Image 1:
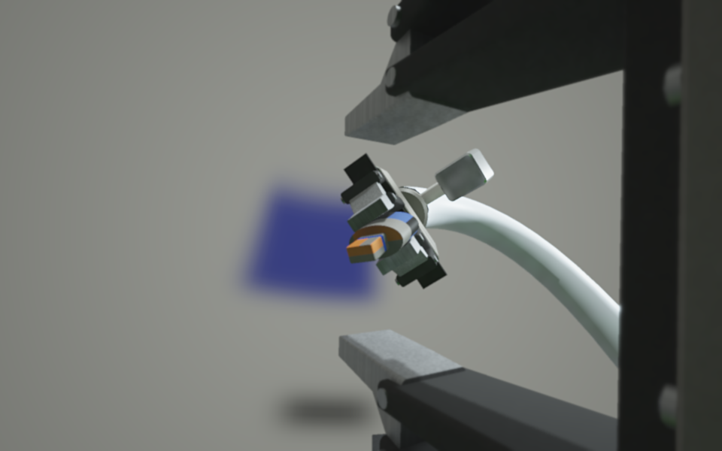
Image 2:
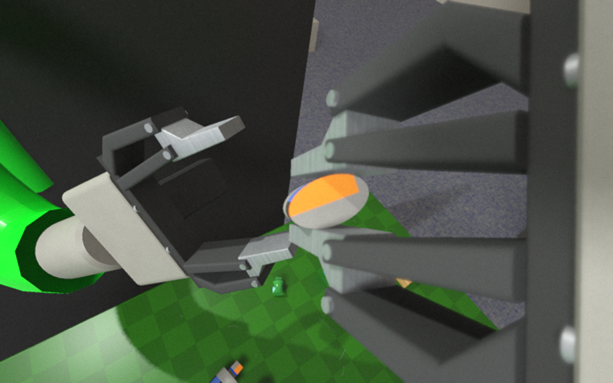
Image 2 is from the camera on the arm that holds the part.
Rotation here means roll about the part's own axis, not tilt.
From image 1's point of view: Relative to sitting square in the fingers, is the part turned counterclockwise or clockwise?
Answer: clockwise

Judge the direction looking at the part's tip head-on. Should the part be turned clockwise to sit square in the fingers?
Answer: no

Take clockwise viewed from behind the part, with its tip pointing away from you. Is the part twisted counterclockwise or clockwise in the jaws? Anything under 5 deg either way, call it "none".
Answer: counterclockwise

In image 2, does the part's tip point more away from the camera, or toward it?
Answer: away
